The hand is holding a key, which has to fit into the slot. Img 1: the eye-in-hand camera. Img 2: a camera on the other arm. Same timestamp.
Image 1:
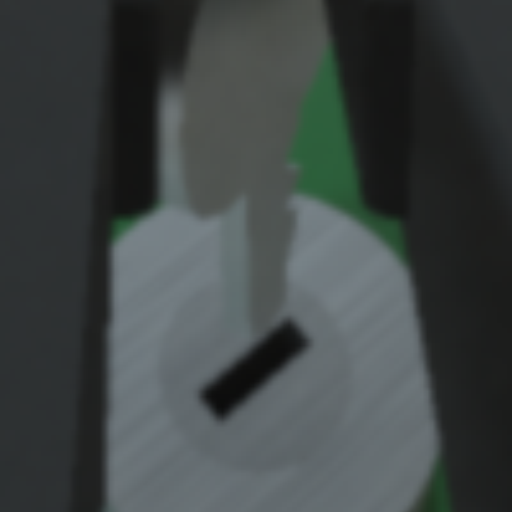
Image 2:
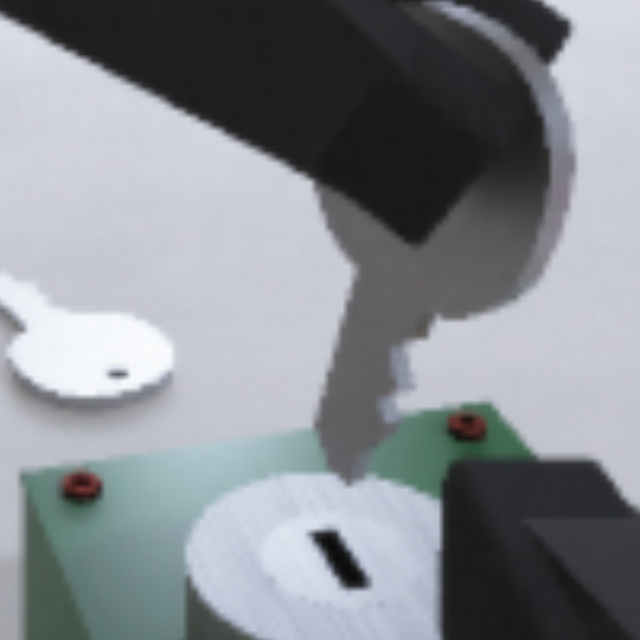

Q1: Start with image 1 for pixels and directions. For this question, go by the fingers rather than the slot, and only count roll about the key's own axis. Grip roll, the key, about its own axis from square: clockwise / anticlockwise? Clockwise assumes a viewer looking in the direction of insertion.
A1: Clockwise
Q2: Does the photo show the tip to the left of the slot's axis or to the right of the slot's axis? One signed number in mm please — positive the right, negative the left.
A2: 0.2
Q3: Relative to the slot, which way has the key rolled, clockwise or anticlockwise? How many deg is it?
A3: Anticlockwise, 22 degrees
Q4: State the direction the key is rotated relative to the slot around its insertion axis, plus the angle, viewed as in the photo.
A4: counterclockwise, 22°
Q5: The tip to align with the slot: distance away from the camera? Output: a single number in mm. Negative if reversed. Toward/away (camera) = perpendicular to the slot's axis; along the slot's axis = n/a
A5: -0.3
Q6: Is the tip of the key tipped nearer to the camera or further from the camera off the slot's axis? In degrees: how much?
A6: Nearer, 9 degrees
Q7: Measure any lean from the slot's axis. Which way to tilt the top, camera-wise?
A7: Toward the camera.
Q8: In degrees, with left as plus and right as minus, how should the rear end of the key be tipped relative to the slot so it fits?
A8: -5°
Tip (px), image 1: [265, 309]
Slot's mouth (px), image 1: [255, 368]
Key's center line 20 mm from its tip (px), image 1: [261, 127]
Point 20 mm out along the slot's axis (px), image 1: [268, 245]
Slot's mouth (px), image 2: [339, 558]
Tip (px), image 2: [346, 475]
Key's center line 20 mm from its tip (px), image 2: [398, 288]
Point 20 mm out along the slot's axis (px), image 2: [350, 375]
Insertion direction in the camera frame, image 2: [0.01, 0.92, 0.40]
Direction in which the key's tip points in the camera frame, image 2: [-0.17, 0.90, 0.41]
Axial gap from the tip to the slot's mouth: 9.6 mm
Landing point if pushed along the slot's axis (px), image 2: [340, 561]
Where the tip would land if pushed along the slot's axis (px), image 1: [258, 365]
